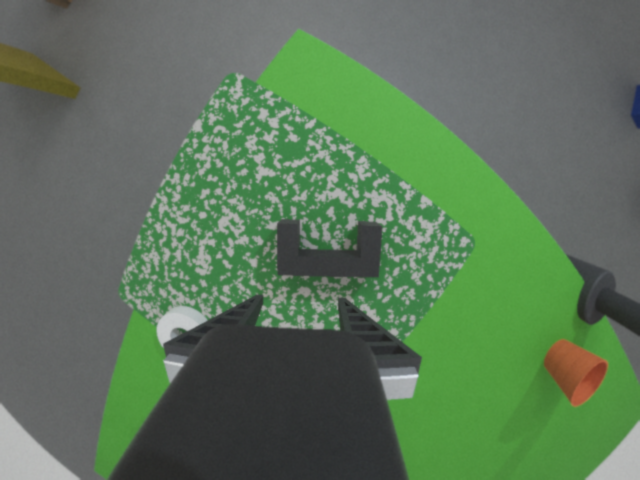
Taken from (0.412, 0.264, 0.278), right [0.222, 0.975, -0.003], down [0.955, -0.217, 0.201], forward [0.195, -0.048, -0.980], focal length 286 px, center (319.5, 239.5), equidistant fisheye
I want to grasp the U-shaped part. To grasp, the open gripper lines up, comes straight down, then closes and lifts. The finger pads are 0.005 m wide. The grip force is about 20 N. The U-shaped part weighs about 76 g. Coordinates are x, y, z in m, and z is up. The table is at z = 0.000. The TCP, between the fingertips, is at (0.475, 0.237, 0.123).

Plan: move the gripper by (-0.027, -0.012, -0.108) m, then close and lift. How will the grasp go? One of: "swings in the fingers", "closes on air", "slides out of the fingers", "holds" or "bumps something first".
holds

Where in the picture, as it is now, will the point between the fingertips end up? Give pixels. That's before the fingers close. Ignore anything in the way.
(288, 229)

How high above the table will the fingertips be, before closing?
0.016 m
